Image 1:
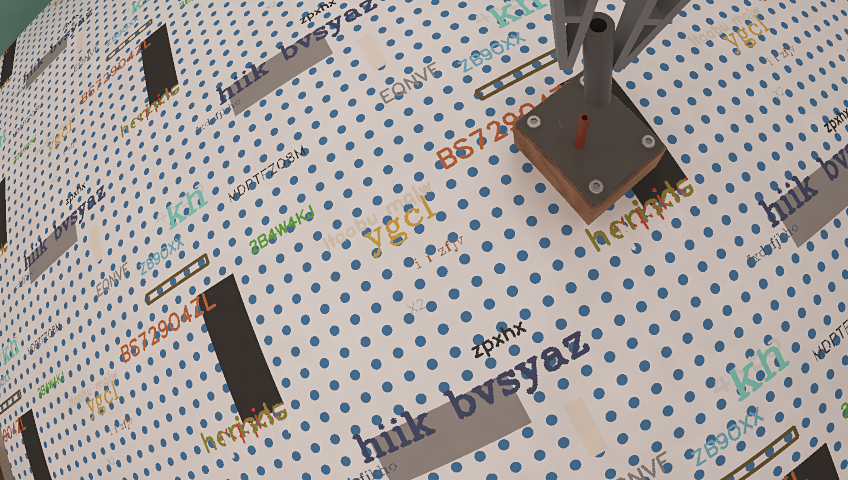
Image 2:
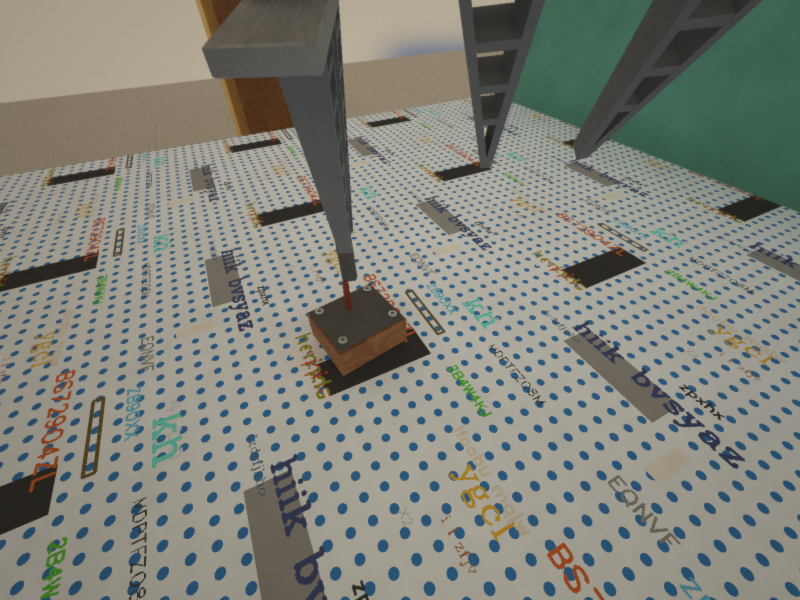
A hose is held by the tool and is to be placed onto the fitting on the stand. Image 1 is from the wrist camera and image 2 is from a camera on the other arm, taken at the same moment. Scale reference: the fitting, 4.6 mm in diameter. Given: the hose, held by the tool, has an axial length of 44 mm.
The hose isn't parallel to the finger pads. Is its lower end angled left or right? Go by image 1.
right
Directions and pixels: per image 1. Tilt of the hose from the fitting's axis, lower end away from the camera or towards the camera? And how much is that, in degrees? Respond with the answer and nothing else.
4° away
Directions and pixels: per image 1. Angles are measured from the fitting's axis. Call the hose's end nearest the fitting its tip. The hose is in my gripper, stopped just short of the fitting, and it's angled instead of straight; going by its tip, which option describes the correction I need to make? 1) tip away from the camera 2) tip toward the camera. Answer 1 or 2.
2
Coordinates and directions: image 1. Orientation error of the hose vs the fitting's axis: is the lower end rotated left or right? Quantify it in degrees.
5° right
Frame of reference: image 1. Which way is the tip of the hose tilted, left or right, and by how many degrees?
Right, 5 degrees
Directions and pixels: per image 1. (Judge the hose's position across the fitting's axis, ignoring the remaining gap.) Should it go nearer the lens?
Yes
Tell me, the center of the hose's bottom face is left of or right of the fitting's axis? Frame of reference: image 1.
right
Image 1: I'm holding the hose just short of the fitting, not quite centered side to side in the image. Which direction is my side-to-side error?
Rightward.
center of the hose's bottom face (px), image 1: [597, 97]
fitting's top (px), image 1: [584, 117]
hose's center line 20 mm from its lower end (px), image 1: [598, 69]
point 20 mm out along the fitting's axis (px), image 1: [589, 89]
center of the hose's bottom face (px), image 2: [349, 277]
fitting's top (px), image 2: [344, 281]
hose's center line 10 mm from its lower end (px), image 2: [347, 263]
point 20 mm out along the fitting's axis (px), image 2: [340, 255]
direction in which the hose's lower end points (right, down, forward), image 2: [0.06, 0.79, 0.61]
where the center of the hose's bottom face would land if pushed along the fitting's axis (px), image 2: [350, 286]
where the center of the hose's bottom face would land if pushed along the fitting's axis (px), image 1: [595, 106]
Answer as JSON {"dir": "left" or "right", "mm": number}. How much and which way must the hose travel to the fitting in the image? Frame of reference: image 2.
{"dir": "left", "mm": 3.2}
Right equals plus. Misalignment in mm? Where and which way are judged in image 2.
3.2 mm
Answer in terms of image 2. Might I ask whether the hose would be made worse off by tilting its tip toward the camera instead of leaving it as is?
Yes
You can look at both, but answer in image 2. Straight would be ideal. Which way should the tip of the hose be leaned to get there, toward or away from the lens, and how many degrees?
Away from the lens, 6°
